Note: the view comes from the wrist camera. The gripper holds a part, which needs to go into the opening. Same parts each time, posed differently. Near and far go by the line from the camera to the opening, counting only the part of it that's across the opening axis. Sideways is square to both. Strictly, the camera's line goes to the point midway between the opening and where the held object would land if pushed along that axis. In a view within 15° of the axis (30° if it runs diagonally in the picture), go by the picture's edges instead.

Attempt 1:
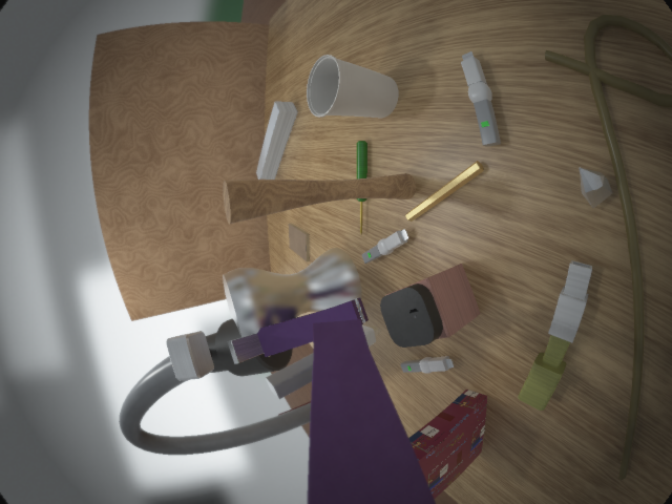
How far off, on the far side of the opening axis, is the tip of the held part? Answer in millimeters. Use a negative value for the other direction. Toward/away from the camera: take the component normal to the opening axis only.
1.3
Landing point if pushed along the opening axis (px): [412, 311]

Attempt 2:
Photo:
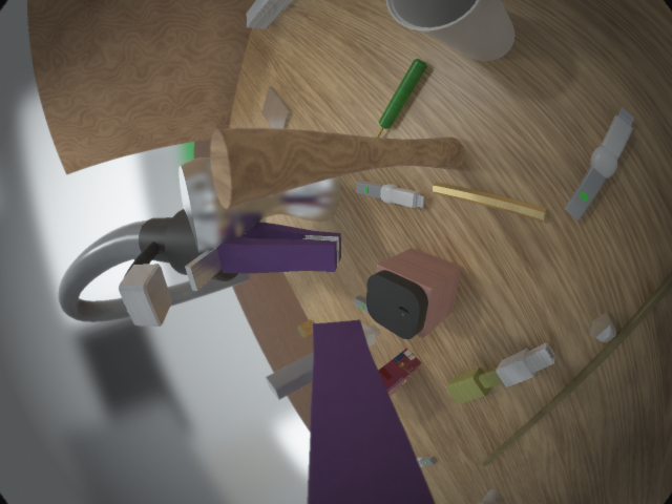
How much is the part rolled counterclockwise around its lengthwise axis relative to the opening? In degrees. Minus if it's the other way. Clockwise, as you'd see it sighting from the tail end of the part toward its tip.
0
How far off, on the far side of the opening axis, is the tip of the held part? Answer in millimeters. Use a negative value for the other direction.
0.0
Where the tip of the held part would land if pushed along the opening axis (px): [404, 309]

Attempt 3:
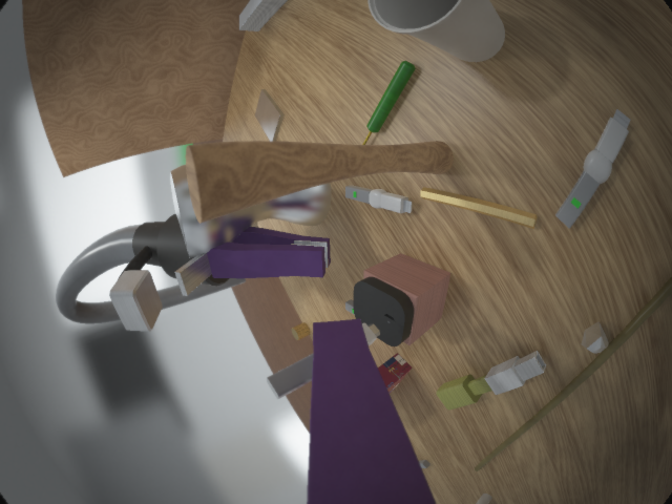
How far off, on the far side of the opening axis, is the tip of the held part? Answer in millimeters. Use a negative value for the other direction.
-4.9
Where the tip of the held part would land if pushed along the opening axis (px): [394, 315]

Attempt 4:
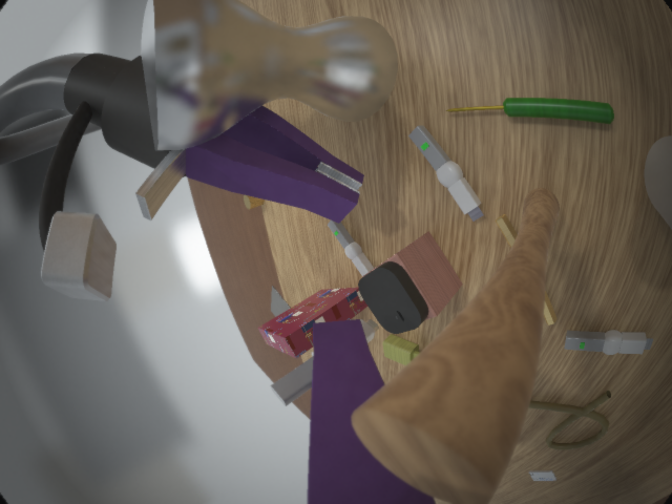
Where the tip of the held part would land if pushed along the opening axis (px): [395, 304]
